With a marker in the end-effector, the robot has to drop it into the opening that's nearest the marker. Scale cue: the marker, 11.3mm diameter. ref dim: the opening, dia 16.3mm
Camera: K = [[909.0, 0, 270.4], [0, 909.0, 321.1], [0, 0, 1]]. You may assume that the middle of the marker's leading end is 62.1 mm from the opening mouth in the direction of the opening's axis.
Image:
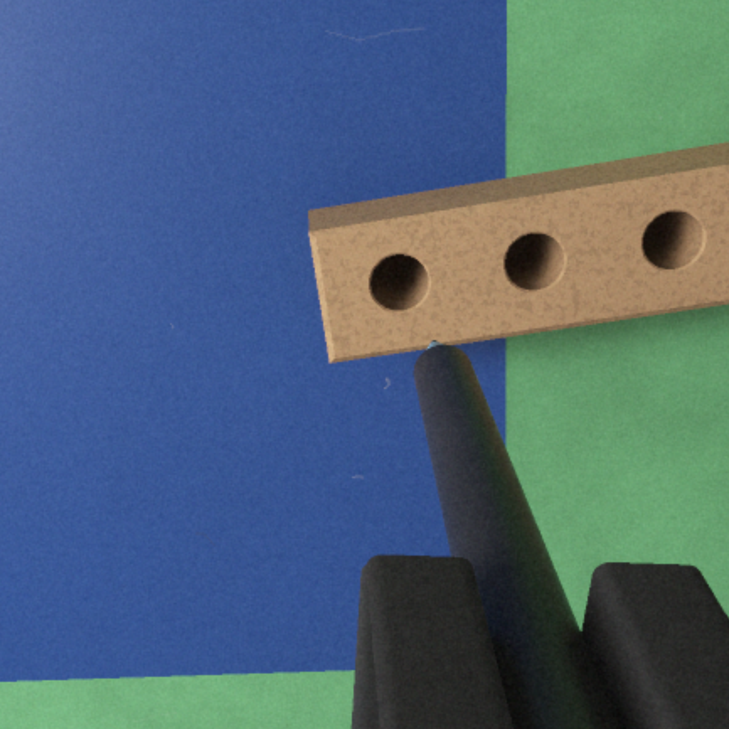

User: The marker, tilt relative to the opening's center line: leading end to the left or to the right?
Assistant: Right
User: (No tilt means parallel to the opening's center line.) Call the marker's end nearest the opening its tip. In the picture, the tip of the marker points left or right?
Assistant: right
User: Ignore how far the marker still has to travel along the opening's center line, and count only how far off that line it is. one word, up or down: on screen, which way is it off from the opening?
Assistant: up
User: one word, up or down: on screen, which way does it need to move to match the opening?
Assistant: down
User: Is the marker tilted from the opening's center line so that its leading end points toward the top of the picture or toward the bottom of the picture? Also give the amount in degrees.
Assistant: 1° up
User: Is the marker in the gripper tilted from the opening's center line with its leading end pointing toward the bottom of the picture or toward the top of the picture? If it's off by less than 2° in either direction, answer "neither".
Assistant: neither
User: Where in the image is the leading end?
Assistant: (433,342)
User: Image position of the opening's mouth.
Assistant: (399,283)
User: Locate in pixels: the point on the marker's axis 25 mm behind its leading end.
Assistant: (445,381)
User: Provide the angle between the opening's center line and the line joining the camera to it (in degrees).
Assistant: 14
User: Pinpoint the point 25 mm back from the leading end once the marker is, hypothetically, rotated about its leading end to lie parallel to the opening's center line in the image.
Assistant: (451,380)
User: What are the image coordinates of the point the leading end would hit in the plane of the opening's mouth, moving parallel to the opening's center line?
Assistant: (403,279)
